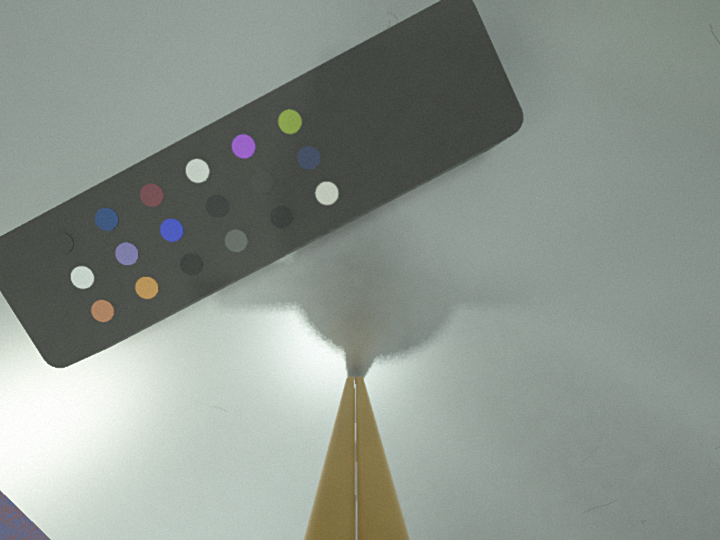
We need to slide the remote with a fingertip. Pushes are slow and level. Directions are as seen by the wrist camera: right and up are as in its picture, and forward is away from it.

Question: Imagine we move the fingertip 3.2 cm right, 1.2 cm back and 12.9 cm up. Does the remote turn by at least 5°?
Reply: Yes

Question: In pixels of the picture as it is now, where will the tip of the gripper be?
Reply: [448, 8]

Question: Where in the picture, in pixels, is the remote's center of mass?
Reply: [259, 192]

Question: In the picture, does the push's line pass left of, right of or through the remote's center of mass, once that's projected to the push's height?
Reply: Right of it
